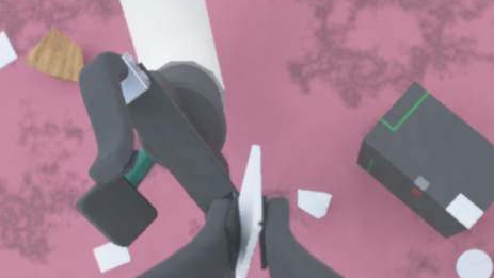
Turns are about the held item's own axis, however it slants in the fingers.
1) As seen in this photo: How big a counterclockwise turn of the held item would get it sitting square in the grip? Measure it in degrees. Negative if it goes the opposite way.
17

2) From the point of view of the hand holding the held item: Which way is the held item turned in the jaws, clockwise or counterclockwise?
clockwise

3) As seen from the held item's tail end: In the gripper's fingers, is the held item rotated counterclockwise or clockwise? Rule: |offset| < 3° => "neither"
clockwise
